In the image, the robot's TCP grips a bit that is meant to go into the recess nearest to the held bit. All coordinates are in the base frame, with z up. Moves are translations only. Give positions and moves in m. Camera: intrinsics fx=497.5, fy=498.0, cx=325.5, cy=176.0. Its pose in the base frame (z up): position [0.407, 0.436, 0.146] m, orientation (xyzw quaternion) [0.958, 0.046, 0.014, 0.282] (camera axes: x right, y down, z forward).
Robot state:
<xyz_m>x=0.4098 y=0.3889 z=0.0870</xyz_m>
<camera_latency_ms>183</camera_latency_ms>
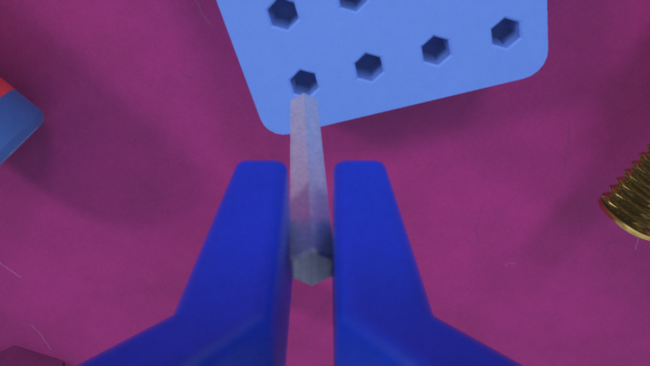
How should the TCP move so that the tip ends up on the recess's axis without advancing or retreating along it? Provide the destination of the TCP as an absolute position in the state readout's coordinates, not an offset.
x=0.4093 y=0.3872 z=0.0870

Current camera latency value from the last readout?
183 ms

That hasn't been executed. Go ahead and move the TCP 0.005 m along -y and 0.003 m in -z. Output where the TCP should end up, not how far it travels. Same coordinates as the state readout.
x=0.4098 y=0.3839 z=0.0840
